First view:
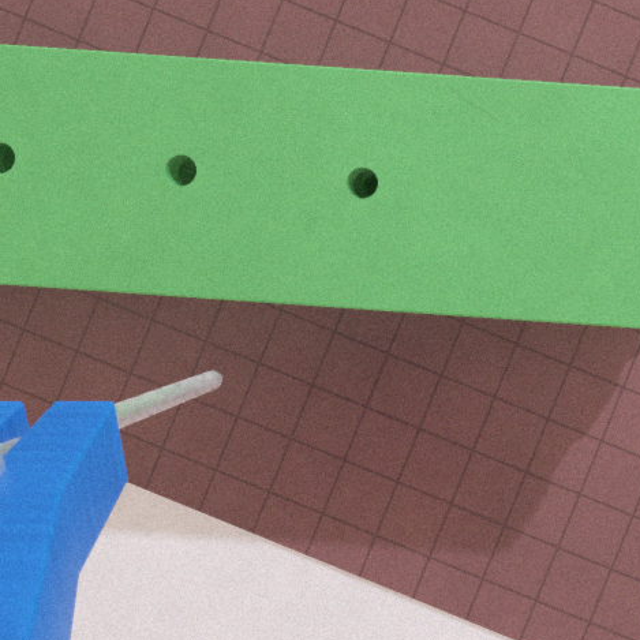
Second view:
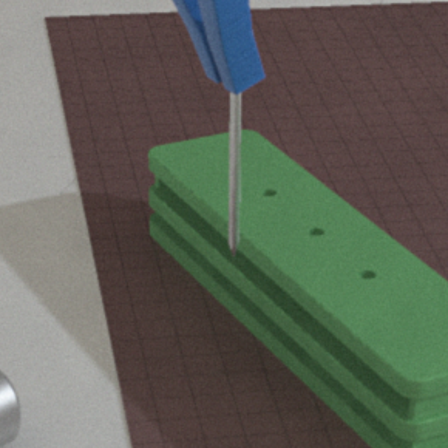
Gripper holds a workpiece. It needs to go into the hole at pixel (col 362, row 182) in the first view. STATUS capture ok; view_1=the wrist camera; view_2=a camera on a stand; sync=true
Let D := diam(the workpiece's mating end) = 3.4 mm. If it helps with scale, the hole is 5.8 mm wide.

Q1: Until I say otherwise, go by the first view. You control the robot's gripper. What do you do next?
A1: Move the workpiece 24.4 mm to the right and 35.1 mm toward the top of the picture. Then push it straight in.
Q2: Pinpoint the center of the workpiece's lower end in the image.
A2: [221, 376]
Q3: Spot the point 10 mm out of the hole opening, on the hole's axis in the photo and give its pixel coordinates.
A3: [351, 178]
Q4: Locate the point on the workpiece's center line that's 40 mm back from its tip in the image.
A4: [123, 413]
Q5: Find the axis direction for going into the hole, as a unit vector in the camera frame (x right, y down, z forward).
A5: [0.00, -0.01, 1.00]
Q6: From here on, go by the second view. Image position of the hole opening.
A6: [367, 274]
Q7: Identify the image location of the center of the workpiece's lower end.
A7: [233, 256]
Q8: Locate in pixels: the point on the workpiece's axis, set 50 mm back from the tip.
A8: [235, 108]
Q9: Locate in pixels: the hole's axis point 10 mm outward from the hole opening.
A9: [369, 246]
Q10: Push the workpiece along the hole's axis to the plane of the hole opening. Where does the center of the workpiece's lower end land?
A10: [233, 269]
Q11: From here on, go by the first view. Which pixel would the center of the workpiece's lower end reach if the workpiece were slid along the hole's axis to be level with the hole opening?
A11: [230, 373]
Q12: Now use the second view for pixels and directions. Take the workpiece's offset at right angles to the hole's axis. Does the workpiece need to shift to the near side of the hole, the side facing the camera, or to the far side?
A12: near
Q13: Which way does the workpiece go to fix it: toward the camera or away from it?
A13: Toward the camera, 0.7 mm.
